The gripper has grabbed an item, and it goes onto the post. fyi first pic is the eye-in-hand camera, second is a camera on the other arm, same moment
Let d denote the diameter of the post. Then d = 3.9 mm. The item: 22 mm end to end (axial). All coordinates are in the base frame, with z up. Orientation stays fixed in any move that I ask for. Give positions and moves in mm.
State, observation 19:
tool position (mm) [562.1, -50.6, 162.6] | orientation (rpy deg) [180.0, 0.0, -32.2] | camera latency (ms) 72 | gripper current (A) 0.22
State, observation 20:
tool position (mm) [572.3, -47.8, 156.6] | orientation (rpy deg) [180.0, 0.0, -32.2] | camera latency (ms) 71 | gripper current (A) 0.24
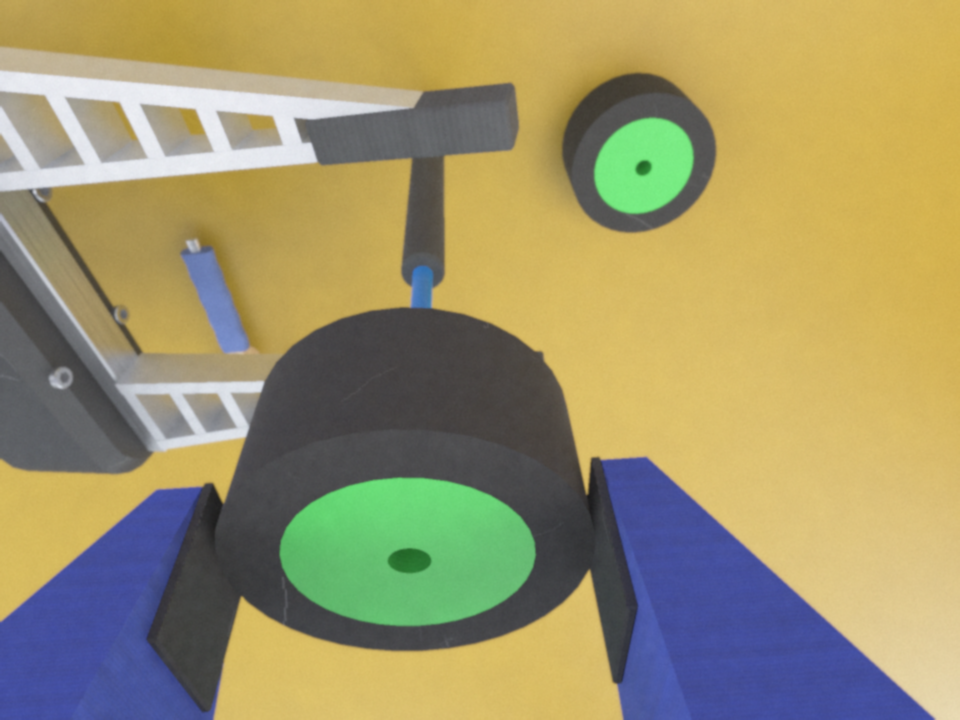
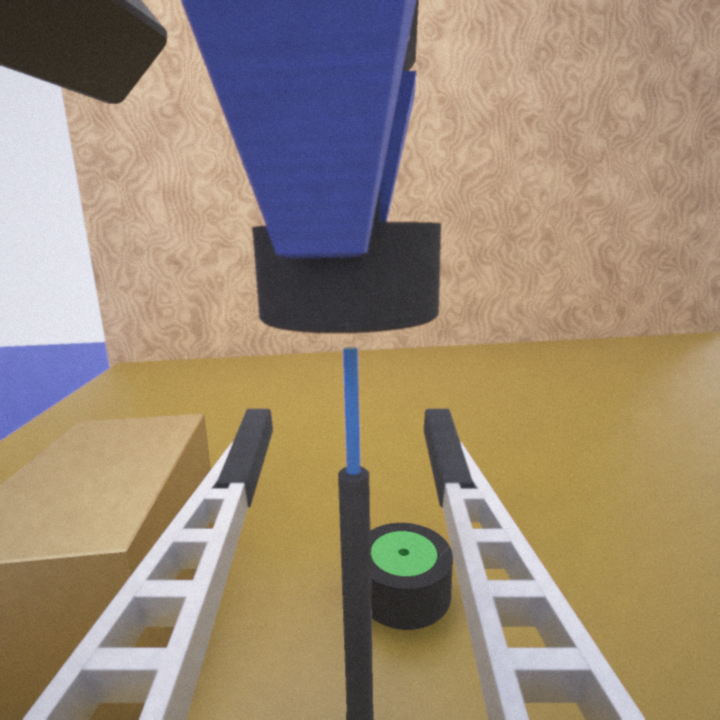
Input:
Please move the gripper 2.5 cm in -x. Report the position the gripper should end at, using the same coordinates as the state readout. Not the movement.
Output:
[547.3, -47.8, 156.6]
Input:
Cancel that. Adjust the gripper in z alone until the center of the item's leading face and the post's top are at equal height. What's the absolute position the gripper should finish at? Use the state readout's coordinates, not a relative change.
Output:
[572.3, -47.8, 148.6]
